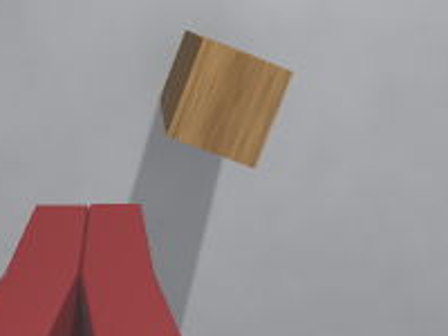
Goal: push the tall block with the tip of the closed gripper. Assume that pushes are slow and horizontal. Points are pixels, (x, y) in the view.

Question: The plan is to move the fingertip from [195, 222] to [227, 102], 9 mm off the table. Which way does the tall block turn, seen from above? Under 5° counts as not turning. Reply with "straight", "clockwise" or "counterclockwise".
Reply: counterclockwise
